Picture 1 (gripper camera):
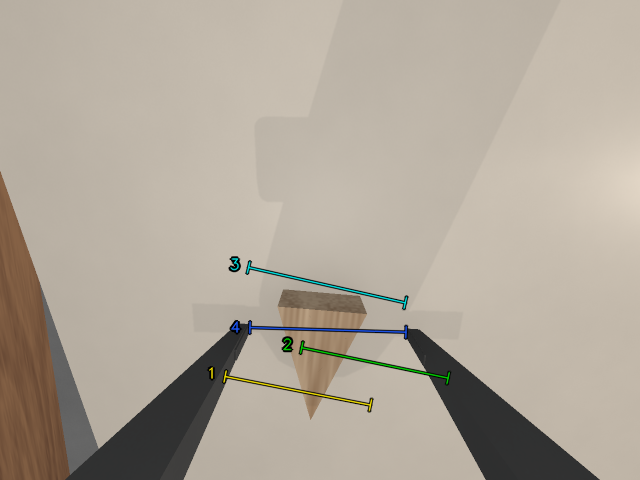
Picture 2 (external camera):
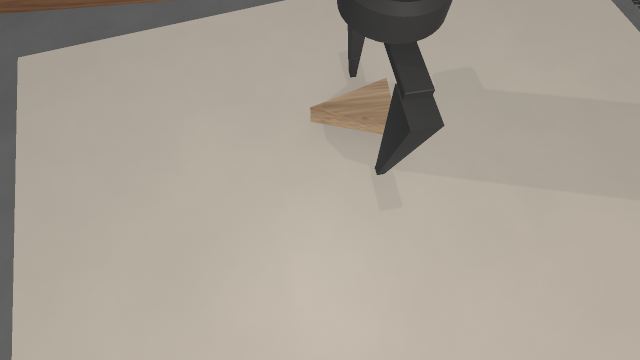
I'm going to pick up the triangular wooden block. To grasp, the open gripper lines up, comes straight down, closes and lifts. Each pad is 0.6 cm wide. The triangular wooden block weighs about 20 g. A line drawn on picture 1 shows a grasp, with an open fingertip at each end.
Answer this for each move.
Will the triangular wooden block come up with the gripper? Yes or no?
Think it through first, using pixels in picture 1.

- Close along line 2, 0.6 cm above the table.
Open fingertips: (301, 347) and (448, 378)
Way in: a finger hits the triangular wooden block at (300, 361).
Answer: No
